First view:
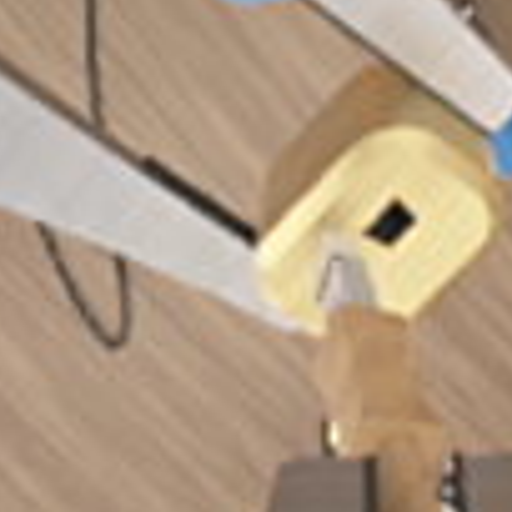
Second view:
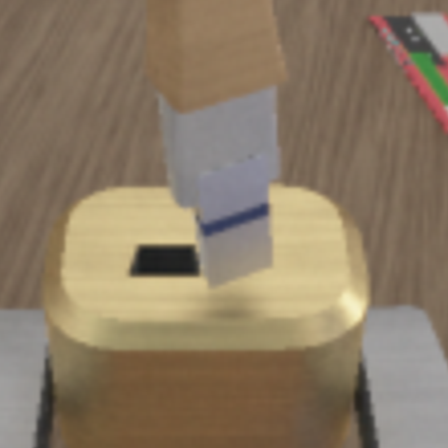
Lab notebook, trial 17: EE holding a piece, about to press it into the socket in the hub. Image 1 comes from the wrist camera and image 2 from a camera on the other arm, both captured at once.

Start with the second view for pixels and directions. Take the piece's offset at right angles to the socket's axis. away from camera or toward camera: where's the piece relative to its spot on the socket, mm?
toward camera, 4 mm
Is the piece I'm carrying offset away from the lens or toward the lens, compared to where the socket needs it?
It's offset toward the lens.
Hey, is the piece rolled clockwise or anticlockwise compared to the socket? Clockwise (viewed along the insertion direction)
anticlockwise
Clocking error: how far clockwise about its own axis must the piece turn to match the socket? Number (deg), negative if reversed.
23
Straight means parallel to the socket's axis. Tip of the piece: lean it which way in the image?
Left
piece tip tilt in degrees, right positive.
5
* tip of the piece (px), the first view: (333, 254)
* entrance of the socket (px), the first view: (391, 225)
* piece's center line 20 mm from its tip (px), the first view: (359, 349)
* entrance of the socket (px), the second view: (165, 259)
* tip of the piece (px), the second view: (232, 266)
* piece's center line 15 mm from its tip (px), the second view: (219, 121)
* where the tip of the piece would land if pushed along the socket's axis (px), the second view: (232, 290)
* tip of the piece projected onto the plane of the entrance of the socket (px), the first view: (333, 241)
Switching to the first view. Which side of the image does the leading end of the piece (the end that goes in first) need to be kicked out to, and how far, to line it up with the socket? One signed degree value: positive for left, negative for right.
-7°
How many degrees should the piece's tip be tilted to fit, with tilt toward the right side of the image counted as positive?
7°
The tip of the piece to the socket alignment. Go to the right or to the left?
right
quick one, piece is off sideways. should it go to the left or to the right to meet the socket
to the right
